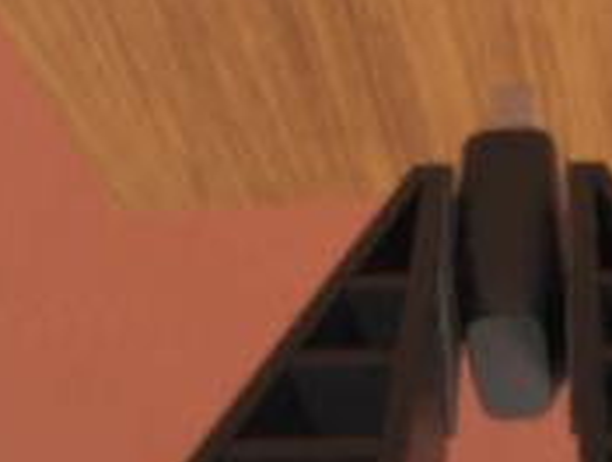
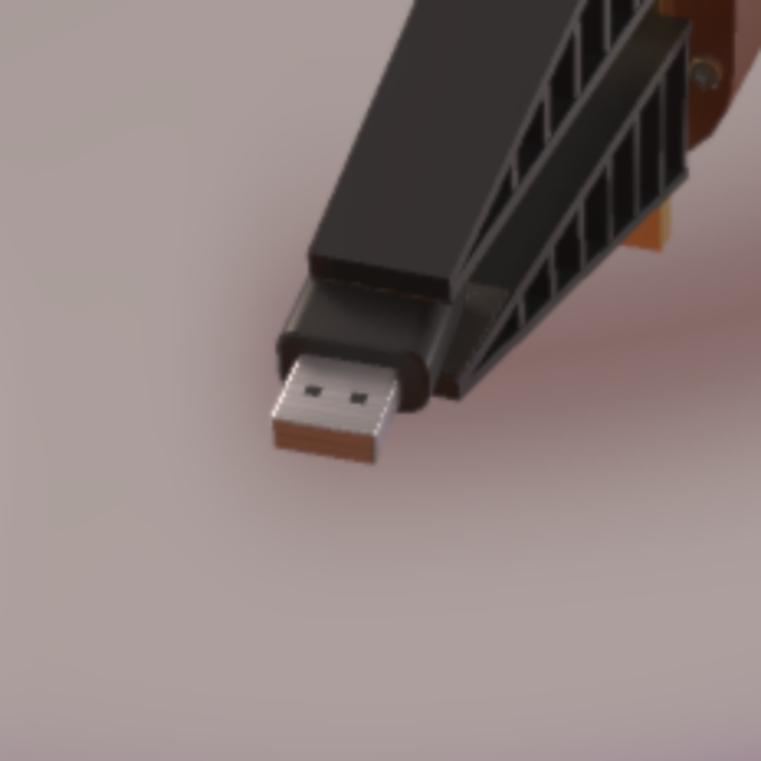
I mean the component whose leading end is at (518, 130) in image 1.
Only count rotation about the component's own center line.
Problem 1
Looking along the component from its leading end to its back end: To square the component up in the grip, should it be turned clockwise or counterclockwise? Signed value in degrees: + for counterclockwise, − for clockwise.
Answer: 4.3
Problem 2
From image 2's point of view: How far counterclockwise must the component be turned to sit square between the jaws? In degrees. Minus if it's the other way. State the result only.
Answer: 4.3
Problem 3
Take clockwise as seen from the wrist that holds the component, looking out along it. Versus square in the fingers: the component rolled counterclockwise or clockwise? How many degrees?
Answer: Counterclockwise, 4.3°
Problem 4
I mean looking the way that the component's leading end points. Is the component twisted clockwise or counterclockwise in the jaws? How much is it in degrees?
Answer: Counterclockwise, 4.3°
